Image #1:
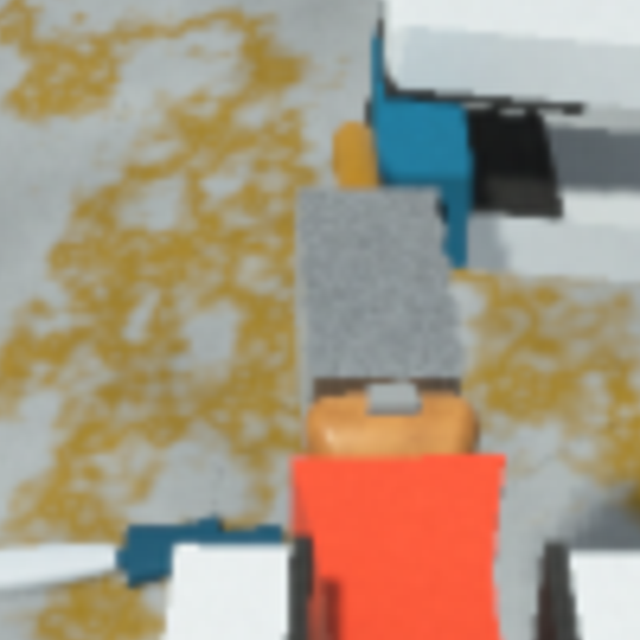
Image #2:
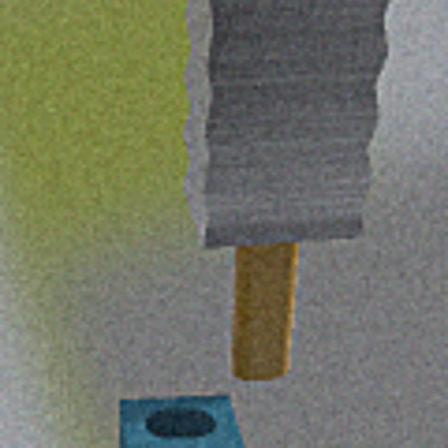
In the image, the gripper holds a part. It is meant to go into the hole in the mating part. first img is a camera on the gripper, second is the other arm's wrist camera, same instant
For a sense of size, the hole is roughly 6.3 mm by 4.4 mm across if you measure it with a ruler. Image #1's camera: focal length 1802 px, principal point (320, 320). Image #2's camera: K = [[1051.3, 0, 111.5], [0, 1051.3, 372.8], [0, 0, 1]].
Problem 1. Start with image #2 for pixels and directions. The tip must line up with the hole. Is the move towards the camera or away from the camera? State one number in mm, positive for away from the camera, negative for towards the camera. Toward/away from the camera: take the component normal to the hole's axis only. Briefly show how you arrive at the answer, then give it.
Image #2: tip at (258, 369), hole at (180, 423)
Image #1: tip at (353, 147), hole at (423, 223)
Let g be the gap along the axis, d the offset away from image #2's camera, and s the offset to the right in image #2
s ≈ 6.7 mm
In image #2 it looks 5.4 mm out along the axis: 0.8 g + 0.6 d - 0.03 s = 5.4
In image #1 it looks -5.5 mm across the axis (right is positive): -0.95 d + 0.32 s = -5.5
Solving: g = 1.0 mm, d = 8.0 mm
Final answer: -8.0

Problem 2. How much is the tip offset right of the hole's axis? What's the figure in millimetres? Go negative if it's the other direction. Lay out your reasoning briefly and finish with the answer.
Tip at (258, 369), hole at (180, 423)
Gap along the axis ≈ 0.9 mm
Pushed straight in, it lands at (258, 377)
Its miss has a component of 74.1 px right
Scale that way ≈ 11.0 px/mm
Offset = 74.1 / 11.0 = 6.7 mm
Final answer: 6.7
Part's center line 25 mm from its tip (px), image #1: (371, 320)
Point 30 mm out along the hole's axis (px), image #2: (195, 92)
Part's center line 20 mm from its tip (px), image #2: (271, 174)
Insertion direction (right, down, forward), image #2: [0.00, 0.83, 0.56]
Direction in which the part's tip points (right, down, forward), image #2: [0.03, 0.80, 0.60]
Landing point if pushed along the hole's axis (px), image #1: (353, 142)
